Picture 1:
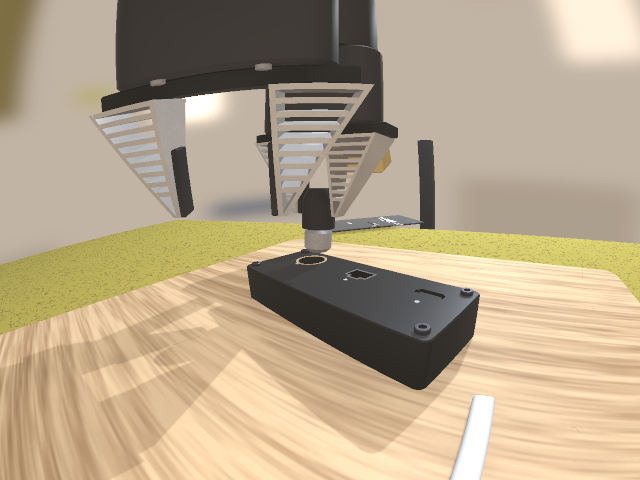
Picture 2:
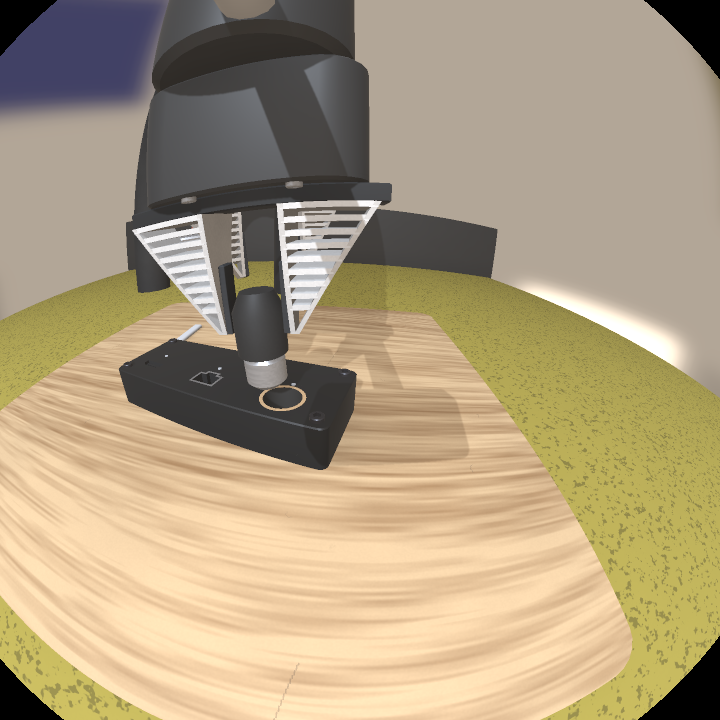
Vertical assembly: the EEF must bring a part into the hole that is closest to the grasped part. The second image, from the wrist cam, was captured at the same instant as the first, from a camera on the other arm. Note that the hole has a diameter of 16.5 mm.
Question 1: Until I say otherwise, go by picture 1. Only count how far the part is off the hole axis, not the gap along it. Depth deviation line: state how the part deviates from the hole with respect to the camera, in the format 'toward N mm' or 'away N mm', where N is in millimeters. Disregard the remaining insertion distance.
toward 3 mm
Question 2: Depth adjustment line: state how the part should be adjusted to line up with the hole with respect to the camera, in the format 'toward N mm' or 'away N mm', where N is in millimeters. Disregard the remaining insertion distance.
away 3 mm
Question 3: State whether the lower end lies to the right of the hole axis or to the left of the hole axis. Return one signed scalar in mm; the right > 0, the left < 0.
4
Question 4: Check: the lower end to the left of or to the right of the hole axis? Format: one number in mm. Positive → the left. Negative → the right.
-4
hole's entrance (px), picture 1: (311, 260)
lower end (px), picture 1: (318, 250)
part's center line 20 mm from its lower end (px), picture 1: (318, 217)
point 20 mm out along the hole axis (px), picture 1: (309, 228)
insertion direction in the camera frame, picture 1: [0.06, 0.97, 0.22]
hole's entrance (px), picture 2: (282, 397)
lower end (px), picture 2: (268, 382)
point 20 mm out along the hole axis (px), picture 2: (280, 352)
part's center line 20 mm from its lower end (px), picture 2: (261, 335)
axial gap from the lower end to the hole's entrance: 7 mm
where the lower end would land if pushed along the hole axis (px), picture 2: (269, 396)
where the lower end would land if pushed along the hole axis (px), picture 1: (318, 261)
